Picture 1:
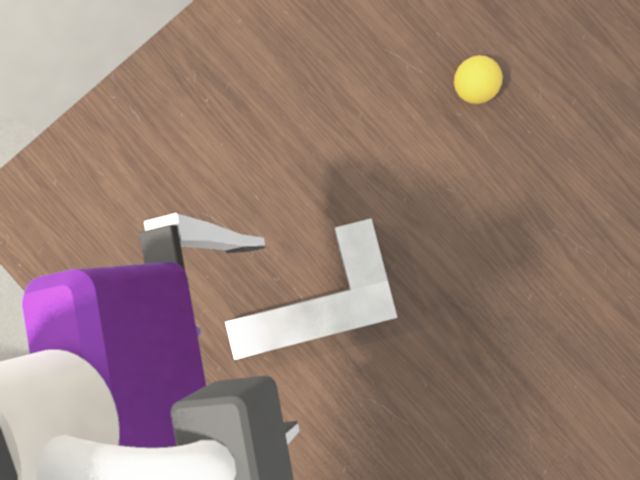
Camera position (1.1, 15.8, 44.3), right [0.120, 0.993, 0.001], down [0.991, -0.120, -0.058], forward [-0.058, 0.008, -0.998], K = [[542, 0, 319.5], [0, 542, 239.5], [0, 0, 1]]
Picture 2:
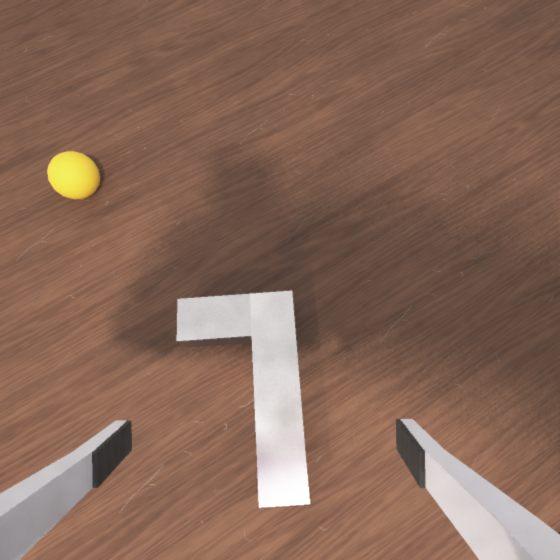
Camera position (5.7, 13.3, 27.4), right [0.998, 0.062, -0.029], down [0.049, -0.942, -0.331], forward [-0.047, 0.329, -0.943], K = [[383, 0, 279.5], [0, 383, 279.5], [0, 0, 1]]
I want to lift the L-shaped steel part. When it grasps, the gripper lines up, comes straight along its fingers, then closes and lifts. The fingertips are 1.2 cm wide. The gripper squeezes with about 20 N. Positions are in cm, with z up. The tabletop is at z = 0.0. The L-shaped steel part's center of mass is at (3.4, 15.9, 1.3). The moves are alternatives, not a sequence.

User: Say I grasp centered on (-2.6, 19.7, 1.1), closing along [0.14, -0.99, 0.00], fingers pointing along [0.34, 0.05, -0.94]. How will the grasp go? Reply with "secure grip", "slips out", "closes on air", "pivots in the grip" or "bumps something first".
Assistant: slips out

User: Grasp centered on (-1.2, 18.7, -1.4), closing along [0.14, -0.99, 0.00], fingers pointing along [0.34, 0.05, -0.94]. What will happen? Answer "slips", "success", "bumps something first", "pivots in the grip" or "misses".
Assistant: bumps something first

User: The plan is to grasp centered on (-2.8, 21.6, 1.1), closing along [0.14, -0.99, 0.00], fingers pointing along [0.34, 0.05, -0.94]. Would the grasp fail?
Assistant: Yes.

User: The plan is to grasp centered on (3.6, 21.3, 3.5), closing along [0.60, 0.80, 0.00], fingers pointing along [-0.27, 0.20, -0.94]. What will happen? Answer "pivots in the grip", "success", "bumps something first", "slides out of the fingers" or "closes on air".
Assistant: closes on air

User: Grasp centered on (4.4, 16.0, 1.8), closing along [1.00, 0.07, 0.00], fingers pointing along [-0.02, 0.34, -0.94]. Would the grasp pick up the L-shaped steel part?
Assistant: Yes.
